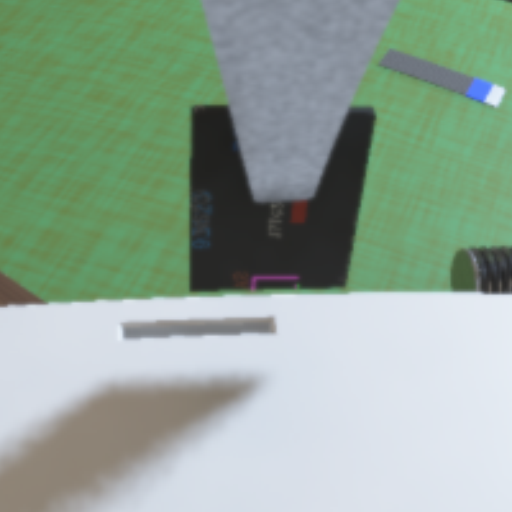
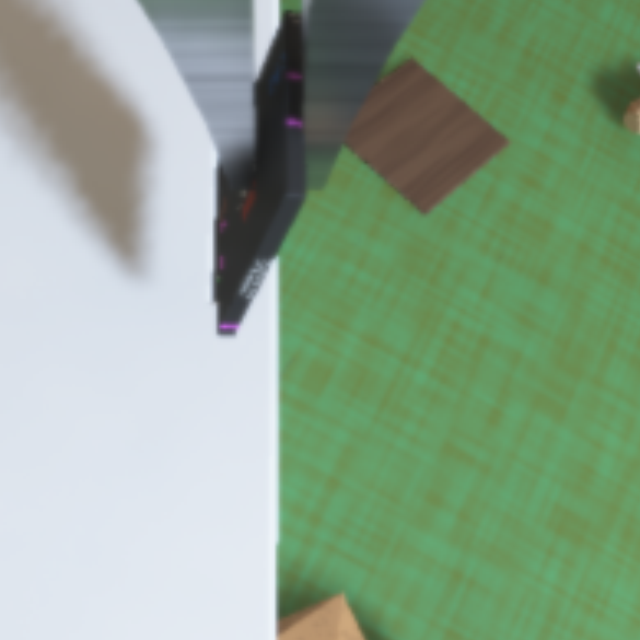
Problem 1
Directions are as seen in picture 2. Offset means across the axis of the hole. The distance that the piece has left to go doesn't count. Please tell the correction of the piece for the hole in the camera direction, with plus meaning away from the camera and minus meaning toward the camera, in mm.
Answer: +10.5 mm

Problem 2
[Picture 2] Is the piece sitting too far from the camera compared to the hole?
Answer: No

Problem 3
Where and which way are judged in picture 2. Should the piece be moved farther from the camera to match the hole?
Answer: Yes

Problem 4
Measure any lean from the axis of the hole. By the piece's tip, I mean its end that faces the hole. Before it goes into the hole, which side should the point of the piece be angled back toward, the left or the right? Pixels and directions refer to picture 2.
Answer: It should be angled back toward the right.

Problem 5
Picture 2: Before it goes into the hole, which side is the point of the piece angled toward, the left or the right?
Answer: It's angled toward the left.

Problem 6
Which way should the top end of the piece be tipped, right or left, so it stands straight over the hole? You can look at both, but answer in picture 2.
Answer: It should be tipped left.
